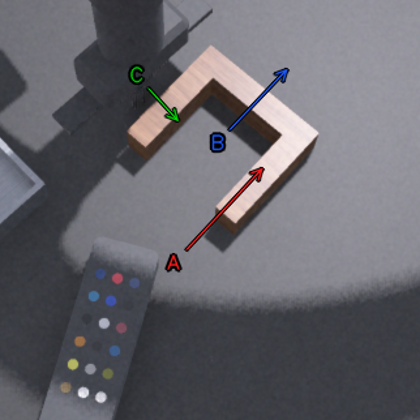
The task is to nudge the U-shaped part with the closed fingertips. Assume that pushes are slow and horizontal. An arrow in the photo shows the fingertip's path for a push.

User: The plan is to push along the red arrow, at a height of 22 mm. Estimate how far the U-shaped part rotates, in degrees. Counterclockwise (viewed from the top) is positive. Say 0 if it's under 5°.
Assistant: 28
